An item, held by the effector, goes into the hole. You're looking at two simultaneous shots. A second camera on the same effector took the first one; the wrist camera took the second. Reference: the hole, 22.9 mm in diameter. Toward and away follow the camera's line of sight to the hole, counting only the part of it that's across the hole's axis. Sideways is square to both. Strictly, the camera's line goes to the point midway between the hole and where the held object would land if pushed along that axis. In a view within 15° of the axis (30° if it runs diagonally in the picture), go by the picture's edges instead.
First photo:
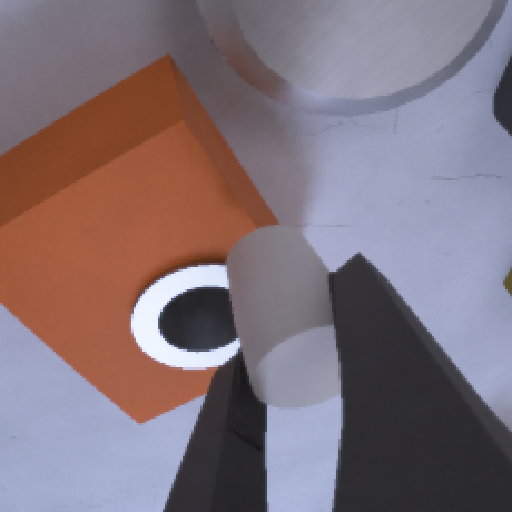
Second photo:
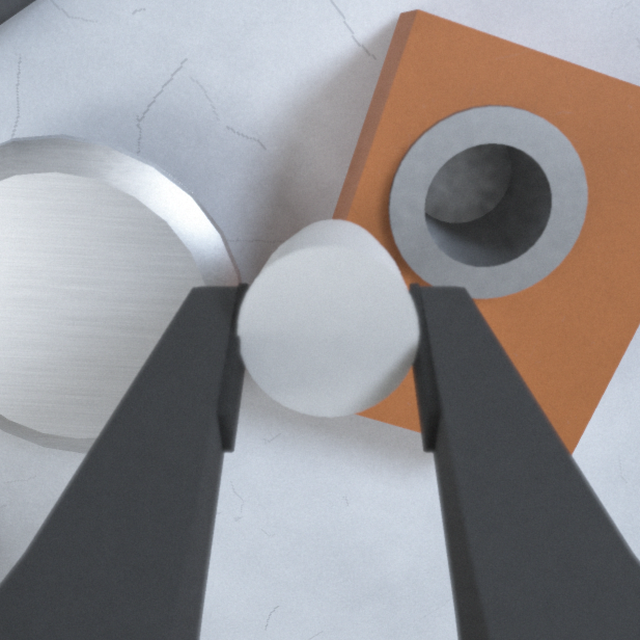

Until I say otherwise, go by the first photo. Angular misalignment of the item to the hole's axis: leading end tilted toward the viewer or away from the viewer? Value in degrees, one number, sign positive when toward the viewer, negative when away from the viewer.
3
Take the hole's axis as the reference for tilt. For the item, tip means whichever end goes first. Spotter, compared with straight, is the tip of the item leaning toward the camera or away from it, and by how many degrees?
Toward the camera, 3°
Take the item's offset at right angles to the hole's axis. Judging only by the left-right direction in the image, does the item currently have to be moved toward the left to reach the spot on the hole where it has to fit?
Yes
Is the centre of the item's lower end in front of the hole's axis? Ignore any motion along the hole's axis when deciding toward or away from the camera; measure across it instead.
Yes
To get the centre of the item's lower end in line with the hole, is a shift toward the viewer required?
No
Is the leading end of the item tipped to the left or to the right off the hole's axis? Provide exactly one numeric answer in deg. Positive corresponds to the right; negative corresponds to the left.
-3
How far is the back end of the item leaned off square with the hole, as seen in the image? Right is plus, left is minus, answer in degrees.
3°
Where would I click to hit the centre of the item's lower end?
[267, 258]
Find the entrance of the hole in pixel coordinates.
[204, 320]
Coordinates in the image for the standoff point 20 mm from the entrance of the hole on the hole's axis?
[217, 383]
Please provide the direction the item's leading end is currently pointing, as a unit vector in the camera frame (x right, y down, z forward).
[-0.29, -0.60, 0.75]
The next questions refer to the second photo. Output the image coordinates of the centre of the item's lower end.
[333, 271]
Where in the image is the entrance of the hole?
[488, 207]
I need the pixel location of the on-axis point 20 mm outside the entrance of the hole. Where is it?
[515, 239]
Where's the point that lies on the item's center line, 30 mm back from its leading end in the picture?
[328, 333]
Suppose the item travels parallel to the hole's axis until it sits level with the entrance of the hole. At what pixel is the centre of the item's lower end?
[333, 254]
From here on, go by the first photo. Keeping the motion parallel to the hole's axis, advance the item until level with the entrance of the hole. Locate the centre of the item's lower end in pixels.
[258, 230]
